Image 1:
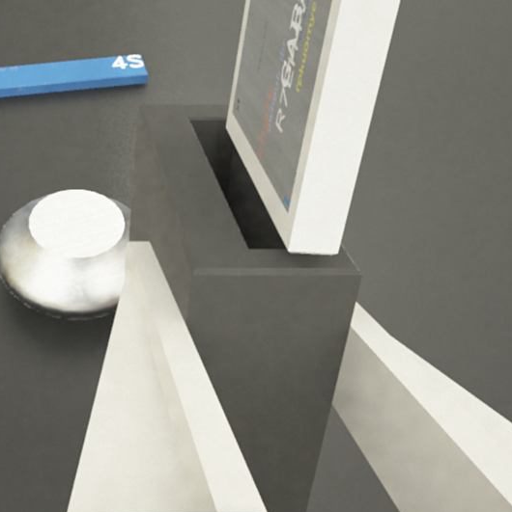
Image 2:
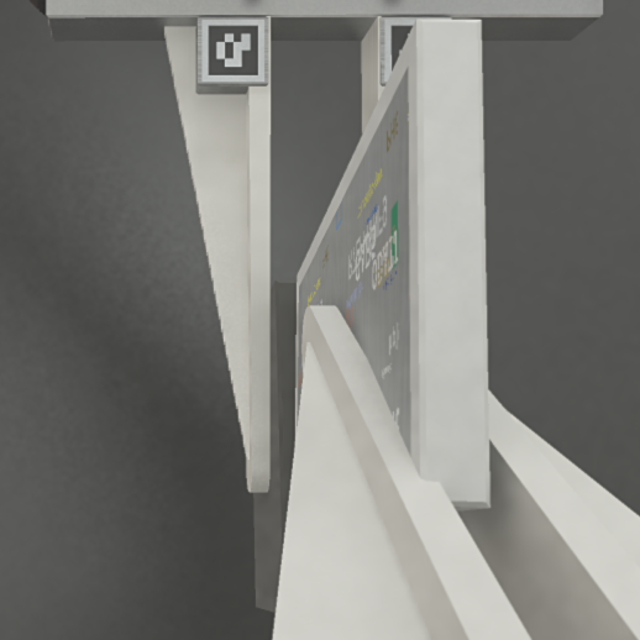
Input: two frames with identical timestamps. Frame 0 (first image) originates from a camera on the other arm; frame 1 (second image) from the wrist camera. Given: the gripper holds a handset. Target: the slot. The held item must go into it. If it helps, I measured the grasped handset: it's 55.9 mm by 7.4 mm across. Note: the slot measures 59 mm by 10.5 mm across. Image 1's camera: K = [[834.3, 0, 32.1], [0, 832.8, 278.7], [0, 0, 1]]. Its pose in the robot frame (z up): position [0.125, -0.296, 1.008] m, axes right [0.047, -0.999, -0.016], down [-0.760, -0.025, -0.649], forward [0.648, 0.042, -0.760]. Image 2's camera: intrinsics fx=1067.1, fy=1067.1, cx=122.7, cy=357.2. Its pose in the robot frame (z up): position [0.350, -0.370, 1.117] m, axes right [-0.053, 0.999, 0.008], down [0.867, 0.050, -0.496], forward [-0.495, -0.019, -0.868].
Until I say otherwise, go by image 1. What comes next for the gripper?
Tilt the handset's rear end 2° to the near side, pivoting on its tip. Turn it 2° counterclockwise, as seen from its rear end. Move the handset 5 mm left and 7 mm to the far side. Then guide it straight in.
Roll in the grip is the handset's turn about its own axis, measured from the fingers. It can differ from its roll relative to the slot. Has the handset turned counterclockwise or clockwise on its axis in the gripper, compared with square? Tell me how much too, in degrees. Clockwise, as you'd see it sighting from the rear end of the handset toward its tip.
2° clockwise
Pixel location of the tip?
[272, 183]
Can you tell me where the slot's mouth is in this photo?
[242, 172]
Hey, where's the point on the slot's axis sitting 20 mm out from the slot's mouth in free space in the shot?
[257, 68]
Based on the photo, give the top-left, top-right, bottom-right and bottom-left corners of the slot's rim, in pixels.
[189, 117], [237, 117], [315, 247], [249, 247]
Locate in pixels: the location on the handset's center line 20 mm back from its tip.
[293, 72]
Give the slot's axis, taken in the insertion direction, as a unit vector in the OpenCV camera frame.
[0.00, 0.86, 0.52]
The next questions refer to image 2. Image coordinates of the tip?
[311, 397]
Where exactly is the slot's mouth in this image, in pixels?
[325, 437]
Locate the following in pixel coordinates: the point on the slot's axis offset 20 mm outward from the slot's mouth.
[342, 425]
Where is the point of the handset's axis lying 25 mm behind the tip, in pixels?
[327, 381]
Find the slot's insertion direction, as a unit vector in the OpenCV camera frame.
[0.01, 0.20, 0.98]
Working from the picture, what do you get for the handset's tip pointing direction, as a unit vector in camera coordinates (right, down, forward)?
[0.05, 0.17, 0.98]
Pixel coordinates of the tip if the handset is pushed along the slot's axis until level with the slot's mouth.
[310, 399]
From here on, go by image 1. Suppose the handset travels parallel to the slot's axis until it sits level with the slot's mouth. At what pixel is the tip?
[270, 192]
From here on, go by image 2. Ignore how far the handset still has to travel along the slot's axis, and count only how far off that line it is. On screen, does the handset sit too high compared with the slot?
Yes
